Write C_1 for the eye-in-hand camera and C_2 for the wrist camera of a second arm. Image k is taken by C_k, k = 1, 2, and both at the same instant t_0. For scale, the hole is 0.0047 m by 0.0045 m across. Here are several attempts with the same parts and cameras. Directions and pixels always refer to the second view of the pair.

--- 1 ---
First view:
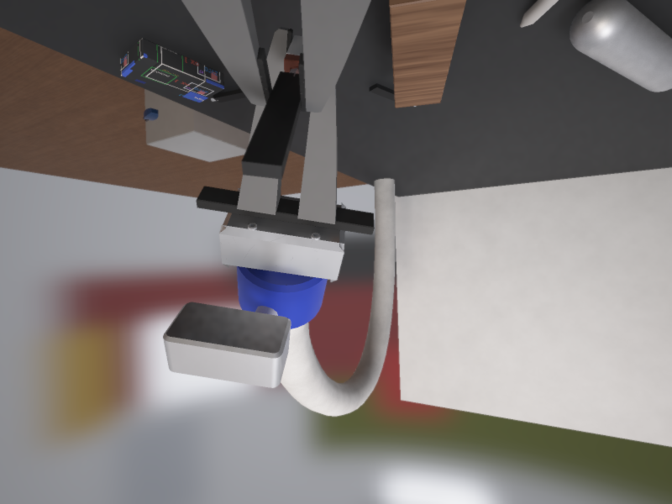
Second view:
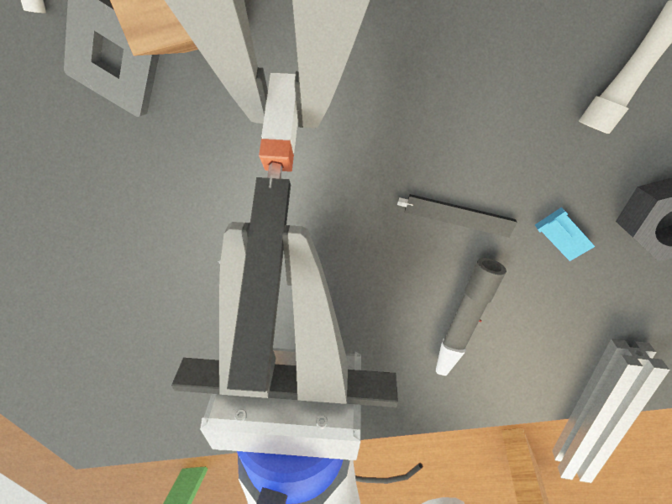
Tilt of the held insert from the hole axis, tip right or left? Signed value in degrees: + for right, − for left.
0
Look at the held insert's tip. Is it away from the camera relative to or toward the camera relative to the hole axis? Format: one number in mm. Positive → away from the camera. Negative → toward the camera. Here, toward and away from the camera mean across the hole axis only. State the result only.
0.0
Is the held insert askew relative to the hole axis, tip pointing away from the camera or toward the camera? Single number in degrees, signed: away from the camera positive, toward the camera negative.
0
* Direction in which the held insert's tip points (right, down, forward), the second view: [0.07, -0.96, 0.25]

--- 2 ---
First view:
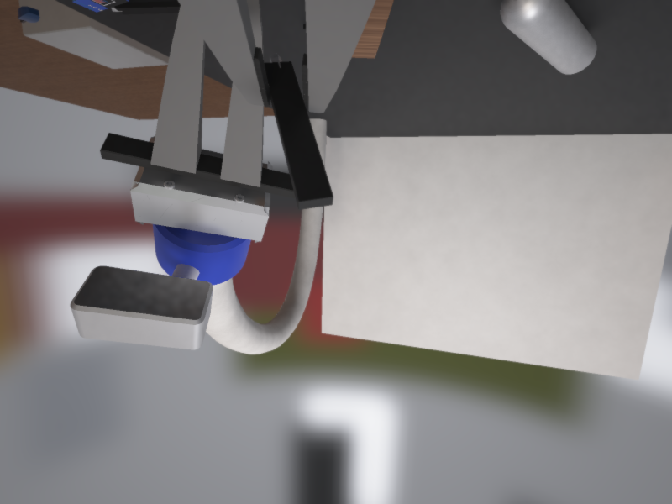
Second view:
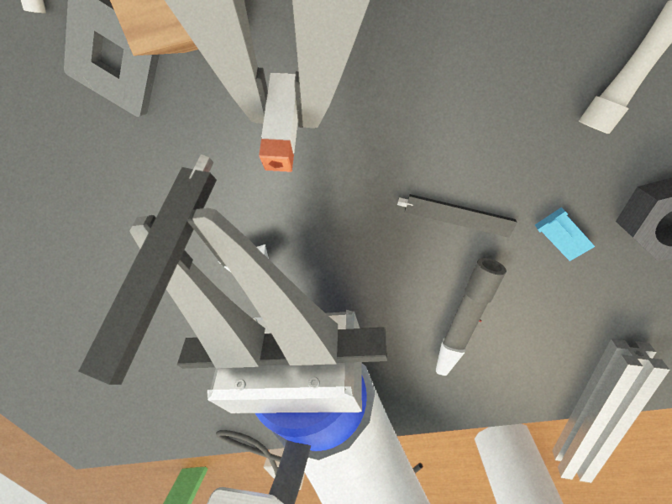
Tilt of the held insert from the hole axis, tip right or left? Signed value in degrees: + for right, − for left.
14
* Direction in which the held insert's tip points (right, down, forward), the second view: [0.30, -0.91, 0.28]
